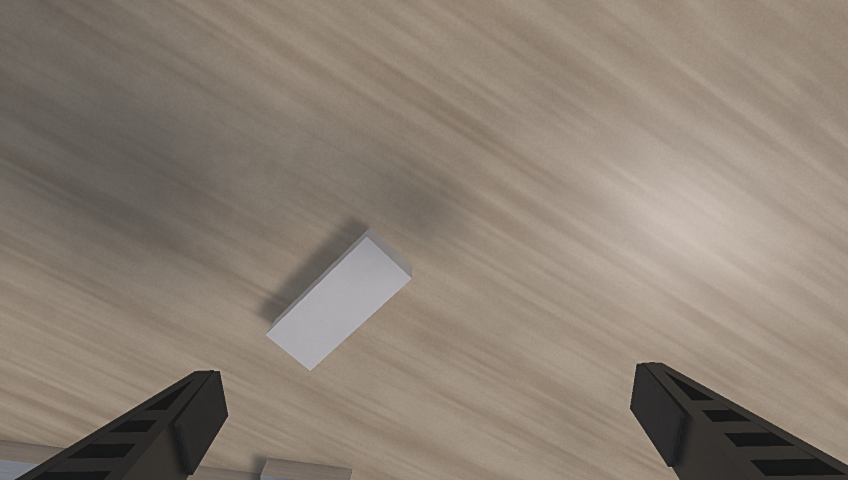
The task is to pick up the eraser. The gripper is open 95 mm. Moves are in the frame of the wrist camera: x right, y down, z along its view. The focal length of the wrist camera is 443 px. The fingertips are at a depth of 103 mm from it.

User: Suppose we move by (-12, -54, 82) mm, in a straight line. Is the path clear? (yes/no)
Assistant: no

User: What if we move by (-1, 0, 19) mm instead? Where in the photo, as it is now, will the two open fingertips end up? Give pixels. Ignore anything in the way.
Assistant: (253, 368) and (596, 362)

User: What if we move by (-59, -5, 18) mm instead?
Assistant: (39, 351) and (385, 344)

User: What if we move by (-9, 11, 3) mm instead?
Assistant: (193, 432) and (587, 425)
